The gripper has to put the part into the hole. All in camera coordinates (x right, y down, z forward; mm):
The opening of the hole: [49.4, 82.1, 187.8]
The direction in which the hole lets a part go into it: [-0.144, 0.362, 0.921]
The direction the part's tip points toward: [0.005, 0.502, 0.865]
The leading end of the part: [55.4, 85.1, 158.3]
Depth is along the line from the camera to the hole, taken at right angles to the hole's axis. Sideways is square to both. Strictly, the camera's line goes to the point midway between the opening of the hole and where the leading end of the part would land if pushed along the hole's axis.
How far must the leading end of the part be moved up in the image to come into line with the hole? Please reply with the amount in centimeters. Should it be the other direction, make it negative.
+1.30
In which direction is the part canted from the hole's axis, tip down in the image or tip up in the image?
Down
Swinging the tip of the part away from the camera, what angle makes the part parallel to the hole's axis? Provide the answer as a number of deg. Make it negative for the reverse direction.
-10
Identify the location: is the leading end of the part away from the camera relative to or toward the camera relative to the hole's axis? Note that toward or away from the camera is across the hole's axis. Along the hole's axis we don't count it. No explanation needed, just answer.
Away
